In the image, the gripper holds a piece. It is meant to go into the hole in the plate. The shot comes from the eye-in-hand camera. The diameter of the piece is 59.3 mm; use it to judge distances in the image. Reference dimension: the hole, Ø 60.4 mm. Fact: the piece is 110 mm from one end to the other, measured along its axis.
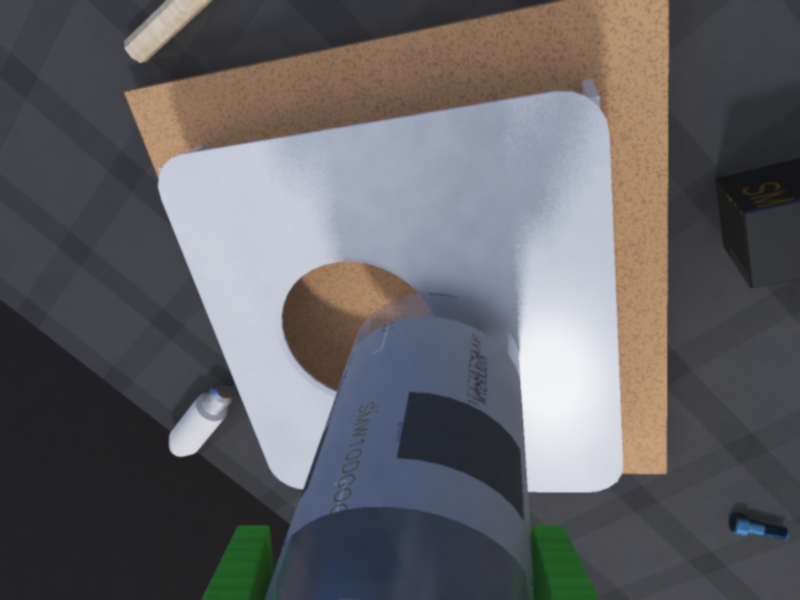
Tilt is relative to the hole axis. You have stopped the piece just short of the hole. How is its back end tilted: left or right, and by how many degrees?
Right, 4°
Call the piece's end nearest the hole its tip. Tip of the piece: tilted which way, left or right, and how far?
4° to the left
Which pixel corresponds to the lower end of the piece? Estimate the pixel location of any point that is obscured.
(435, 361)
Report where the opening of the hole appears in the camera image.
(357, 336)
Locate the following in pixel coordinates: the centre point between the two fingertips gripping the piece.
(400, 561)
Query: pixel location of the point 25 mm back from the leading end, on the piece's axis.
(428, 408)
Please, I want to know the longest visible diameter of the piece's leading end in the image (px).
155
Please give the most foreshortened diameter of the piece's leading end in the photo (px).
123
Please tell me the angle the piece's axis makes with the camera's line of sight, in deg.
38
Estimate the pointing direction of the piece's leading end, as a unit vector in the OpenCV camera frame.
[0.13, -0.51, 0.85]
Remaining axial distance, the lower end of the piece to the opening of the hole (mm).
3.9 mm
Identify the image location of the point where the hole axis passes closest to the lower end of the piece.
(355, 342)
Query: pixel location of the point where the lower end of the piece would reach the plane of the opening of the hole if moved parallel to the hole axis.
(436, 355)
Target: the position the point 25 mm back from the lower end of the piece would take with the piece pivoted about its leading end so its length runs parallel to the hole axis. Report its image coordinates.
(423, 406)
